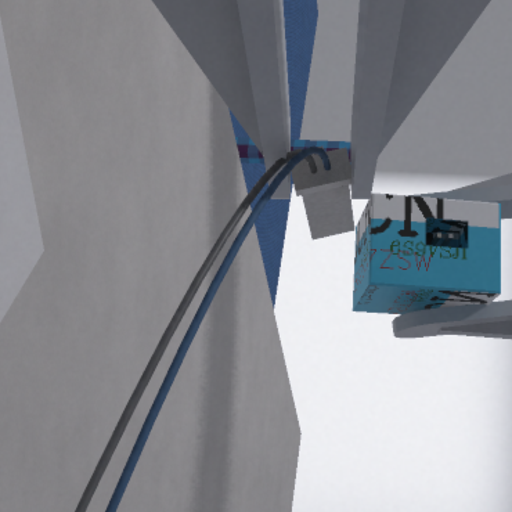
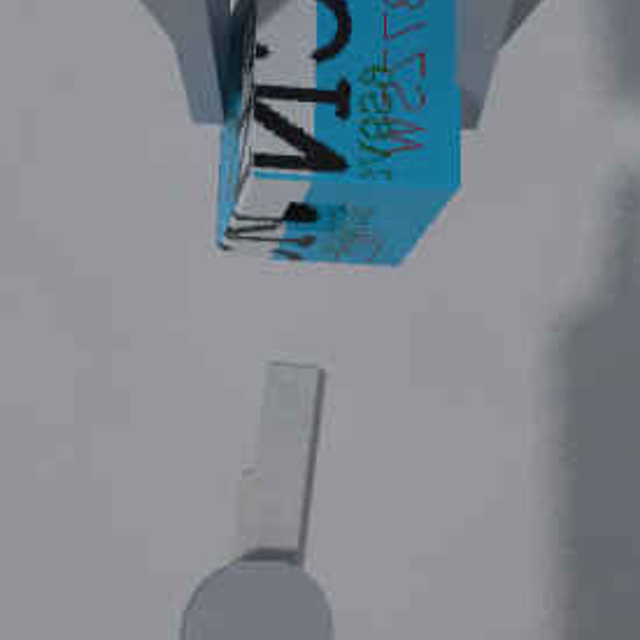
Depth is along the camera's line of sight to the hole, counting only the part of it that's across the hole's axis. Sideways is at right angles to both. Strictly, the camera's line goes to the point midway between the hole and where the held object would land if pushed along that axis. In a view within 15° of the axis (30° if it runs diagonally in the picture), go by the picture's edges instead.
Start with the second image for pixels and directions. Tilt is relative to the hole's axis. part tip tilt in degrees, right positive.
6

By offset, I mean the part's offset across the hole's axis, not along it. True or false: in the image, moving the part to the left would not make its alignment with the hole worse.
False

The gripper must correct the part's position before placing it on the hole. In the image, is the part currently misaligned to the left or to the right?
To the left

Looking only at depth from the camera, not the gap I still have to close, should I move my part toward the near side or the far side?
Toward the near side.

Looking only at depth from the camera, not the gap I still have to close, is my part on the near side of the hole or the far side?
It's on the far side.

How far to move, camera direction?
20.7 mm toward the camera.

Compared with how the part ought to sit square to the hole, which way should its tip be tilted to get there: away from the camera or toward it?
Away from the camera

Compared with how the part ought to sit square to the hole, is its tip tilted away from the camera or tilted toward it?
Toward it

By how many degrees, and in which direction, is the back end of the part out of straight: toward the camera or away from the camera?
10°, away from the camera
